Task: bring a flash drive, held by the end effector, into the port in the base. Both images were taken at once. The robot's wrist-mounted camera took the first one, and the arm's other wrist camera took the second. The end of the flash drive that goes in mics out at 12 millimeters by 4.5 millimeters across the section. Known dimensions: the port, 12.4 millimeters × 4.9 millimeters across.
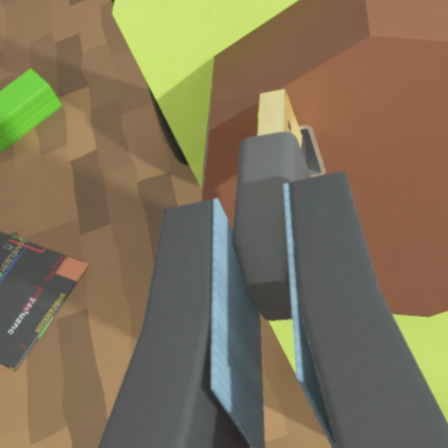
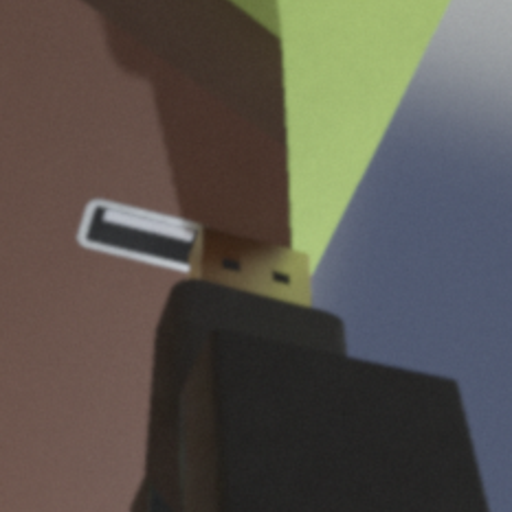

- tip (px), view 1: (281, 114)
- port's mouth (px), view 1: (301, 153)
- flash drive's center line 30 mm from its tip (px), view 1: (276, 258)
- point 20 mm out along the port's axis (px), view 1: (305, 240)
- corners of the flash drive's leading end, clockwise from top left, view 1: (259, 93), (285, 87), (301, 135), (277, 139)
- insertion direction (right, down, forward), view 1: [0.08, -0.79, 0.60]
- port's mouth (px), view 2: (146, 236)
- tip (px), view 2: (248, 255)
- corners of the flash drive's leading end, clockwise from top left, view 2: (201, 224), (310, 252), (295, 284), (188, 257)
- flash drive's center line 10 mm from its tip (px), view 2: (249, 314)
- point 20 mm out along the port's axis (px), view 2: (137, 368)
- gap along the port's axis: 0.4 mm
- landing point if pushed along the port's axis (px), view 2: (248, 252)
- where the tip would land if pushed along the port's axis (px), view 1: (281, 113)
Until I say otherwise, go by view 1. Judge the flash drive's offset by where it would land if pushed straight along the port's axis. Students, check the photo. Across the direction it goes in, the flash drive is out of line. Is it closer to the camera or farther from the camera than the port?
Closer
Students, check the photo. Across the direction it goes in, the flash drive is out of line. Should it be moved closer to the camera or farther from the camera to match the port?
Farther
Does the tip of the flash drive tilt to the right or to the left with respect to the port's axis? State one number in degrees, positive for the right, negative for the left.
2.2
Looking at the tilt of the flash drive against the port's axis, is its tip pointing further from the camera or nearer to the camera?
nearer
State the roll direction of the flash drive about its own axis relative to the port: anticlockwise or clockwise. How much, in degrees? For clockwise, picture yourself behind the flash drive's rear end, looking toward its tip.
anticlockwise, 0.3 degrees
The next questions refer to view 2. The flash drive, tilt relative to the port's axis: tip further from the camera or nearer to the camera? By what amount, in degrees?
further, 2.8 degrees
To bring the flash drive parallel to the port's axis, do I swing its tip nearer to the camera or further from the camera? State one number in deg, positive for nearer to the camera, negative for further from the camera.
2.8
